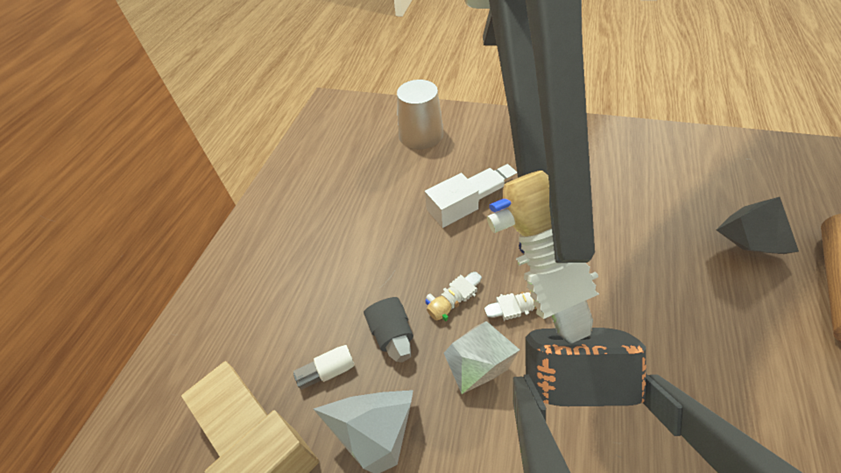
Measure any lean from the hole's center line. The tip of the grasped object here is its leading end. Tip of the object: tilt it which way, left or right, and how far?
17° to the left
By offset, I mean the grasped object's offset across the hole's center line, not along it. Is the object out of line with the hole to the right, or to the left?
right
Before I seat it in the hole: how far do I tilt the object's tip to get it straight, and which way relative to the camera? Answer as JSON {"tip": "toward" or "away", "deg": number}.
{"tip": "toward", "deg": 12}
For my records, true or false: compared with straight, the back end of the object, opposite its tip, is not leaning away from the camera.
True
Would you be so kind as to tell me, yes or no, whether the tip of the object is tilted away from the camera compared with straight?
Yes
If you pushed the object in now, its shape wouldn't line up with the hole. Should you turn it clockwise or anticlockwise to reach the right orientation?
Turn it clockwise.
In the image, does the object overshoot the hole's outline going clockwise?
No.
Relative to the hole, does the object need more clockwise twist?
Yes.
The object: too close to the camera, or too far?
Too close
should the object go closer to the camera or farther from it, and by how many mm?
farther from the camera, 7.6 mm
